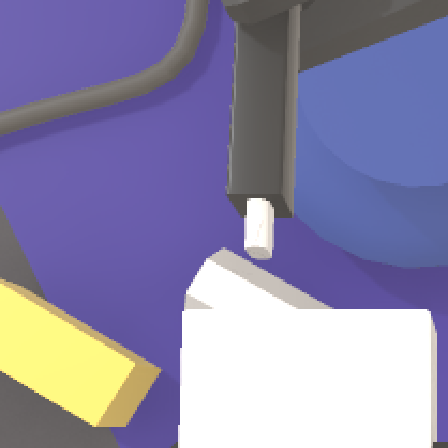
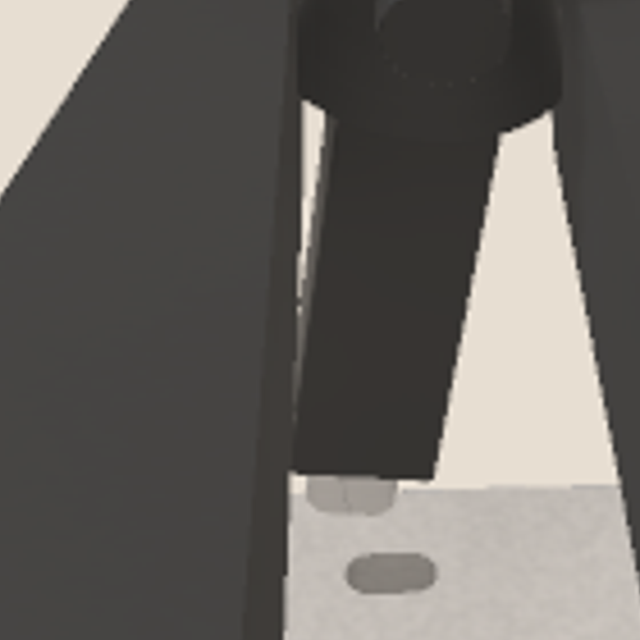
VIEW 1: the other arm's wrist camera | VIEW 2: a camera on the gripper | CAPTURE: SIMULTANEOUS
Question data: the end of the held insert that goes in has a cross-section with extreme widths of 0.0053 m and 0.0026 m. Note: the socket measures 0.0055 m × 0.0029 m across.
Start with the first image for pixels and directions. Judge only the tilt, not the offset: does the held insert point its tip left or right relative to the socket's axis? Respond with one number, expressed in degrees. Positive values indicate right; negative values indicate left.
-1
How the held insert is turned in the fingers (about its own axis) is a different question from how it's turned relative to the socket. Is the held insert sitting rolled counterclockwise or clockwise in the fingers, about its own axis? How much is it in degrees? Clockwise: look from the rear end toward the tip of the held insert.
0 deg
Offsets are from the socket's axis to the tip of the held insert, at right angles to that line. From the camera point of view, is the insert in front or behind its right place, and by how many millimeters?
In front, 2.2 mm
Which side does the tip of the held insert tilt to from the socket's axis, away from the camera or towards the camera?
towards
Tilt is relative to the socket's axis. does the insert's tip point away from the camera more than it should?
no
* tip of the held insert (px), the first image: (258, 253)
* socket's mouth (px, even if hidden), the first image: (261, 318)
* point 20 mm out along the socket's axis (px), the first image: (264, 151)
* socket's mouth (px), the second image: (391, 573)
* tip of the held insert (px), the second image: (349, 497)
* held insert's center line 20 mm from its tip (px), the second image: (389, 261)
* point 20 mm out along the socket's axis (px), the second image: (386, 351)
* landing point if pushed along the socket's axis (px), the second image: (352, 574)
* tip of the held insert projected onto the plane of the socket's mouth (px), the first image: (257, 316)
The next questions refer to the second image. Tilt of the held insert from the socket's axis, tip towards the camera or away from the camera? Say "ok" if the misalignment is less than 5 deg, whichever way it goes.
ok
